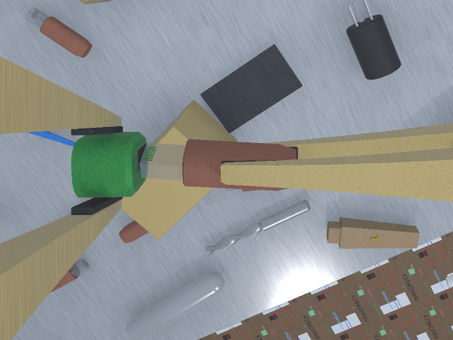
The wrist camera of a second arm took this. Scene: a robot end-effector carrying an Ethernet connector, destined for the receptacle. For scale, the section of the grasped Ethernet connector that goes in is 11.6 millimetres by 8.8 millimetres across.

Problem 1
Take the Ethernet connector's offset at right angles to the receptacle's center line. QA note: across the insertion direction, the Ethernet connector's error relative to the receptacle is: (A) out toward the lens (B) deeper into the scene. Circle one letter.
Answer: A

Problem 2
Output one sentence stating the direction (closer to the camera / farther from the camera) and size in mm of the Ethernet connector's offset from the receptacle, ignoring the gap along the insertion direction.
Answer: The Ethernet connector is 4.5 mm closer to the camera.

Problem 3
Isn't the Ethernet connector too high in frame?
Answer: No

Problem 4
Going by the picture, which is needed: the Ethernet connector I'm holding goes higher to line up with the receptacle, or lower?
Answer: higher

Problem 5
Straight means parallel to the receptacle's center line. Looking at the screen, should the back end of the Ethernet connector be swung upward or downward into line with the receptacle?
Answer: upward

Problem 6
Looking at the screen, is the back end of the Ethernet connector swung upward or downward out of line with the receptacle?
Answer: downward

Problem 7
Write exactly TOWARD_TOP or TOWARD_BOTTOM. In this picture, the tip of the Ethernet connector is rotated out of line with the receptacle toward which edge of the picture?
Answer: TOWARD_TOP
